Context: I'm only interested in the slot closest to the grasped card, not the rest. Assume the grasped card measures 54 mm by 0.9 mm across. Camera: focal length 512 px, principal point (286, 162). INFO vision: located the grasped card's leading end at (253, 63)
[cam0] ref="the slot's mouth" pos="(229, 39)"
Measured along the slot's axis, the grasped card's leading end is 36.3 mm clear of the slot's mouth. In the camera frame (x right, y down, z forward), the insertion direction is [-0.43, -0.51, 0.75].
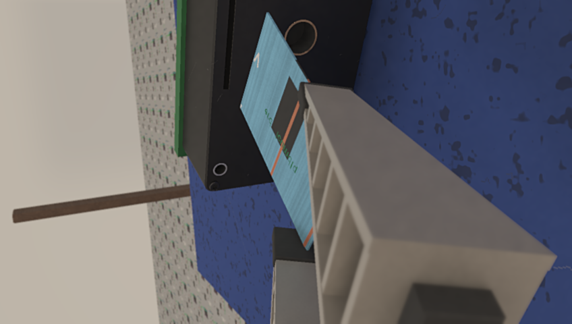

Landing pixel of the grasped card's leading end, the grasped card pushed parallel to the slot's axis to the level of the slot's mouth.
(226, 37)
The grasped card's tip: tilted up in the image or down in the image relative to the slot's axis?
up
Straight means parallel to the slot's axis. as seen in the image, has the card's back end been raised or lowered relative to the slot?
it's been lowered.
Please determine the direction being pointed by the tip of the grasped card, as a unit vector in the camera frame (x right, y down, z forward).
[-0.36, -0.74, 0.57]
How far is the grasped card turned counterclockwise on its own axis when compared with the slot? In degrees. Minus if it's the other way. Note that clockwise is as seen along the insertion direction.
-2
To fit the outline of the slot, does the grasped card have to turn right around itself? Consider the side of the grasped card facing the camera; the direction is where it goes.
no
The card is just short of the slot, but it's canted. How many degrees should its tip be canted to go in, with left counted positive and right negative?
+3°
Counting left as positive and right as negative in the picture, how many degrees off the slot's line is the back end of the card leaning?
3°
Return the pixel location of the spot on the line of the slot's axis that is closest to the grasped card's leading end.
(256, 65)
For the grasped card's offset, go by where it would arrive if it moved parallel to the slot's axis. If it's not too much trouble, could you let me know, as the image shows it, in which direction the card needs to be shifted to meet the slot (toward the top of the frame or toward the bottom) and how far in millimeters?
Toward the bottom of the frame, 1.5 mm
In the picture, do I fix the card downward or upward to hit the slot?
Fix it downward in the picture.
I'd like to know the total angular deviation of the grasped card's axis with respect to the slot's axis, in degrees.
17
